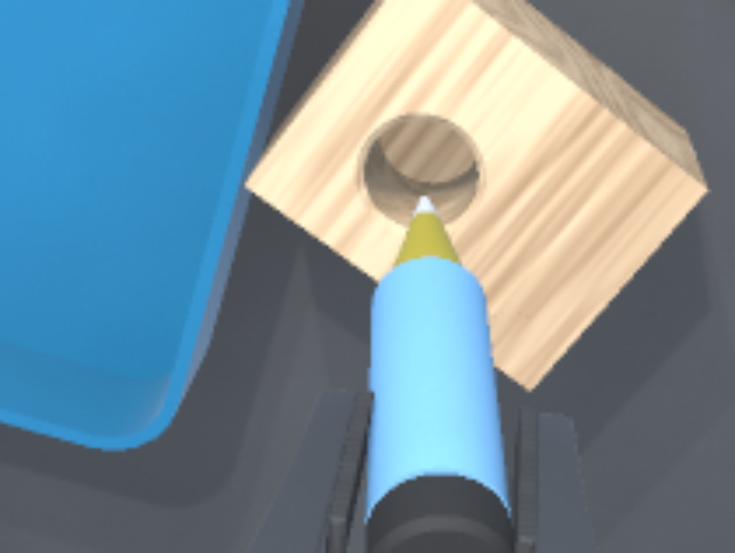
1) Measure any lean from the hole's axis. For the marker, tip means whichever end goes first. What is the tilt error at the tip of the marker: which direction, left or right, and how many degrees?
Left, 6°

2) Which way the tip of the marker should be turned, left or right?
It should be turned to the right.

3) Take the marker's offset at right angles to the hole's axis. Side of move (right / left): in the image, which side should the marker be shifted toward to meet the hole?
Left

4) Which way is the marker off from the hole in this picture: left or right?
right

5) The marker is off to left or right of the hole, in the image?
Right

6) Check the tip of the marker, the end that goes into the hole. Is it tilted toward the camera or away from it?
Toward the camera

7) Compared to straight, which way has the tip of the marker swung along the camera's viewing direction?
Toward the camera

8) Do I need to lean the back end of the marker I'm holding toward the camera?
Yes.
